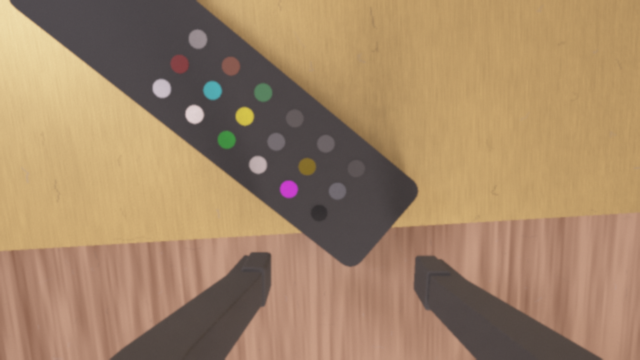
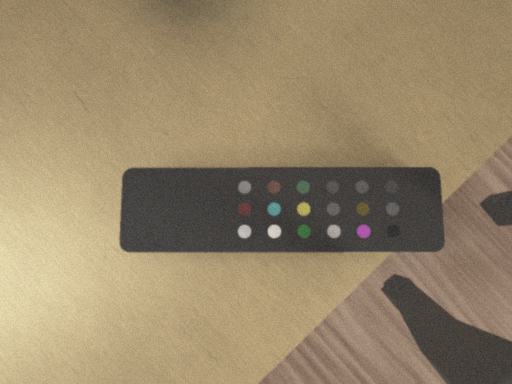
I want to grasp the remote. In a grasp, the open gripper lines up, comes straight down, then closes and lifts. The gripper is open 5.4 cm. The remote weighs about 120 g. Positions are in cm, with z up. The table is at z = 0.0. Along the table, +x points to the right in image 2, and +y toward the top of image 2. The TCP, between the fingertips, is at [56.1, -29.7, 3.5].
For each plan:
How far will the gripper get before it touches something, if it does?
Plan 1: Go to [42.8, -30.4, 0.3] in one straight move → About 7.0 cm
